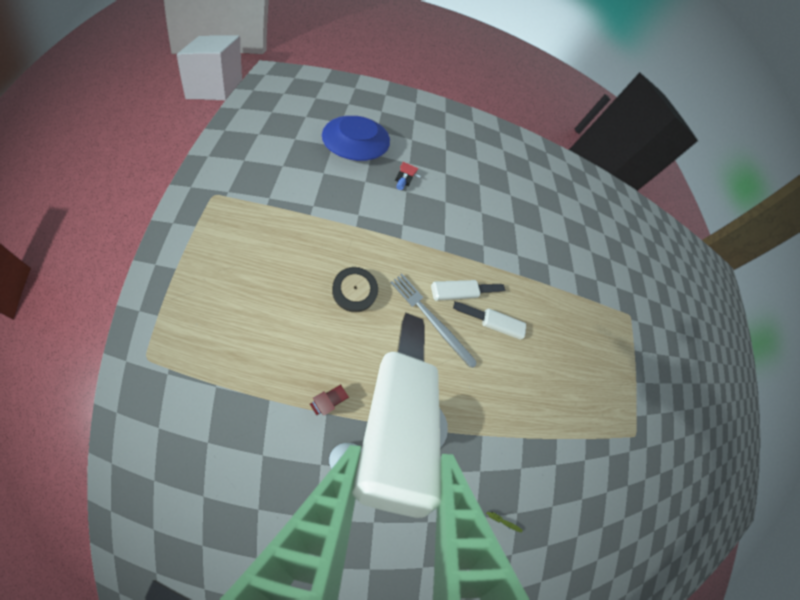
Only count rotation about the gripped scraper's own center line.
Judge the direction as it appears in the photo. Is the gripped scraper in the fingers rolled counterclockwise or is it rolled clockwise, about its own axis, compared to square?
clockwise
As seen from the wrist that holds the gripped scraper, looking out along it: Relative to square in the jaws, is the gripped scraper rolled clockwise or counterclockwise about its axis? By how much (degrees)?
clockwise, 18 deg
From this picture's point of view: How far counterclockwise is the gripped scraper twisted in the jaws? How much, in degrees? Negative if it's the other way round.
-18
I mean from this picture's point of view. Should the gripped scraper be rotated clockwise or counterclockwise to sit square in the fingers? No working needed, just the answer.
counterclockwise
